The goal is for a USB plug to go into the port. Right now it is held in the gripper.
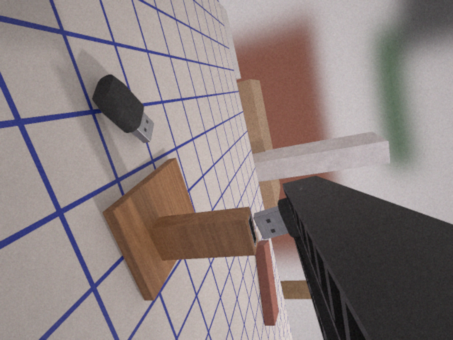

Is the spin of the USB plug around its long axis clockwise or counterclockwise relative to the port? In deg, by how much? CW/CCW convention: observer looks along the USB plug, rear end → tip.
0°
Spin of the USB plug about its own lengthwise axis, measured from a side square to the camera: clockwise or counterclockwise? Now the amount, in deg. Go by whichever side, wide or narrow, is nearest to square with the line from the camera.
Counterclockwise, 31°
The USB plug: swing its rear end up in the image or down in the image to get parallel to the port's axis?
Down
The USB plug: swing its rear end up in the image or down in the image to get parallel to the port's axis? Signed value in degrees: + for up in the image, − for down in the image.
-11
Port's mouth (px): (252, 230)
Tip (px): (258, 226)
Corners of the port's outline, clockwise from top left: (250, 215), (256, 238), (255, 246), (248, 221)
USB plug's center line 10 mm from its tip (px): (280, 220)
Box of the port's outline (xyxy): [248, 215, 256, 246]
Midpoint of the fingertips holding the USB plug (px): (303, 207)
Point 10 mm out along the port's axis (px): (275, 228)
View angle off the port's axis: 77°
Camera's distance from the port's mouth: 11.6 cm
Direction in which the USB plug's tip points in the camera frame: [-0.89, 0.34, 0.31]
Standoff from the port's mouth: 2.4 mm
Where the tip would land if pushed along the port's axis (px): (253, 227)
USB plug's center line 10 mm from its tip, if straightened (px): (281, 224)
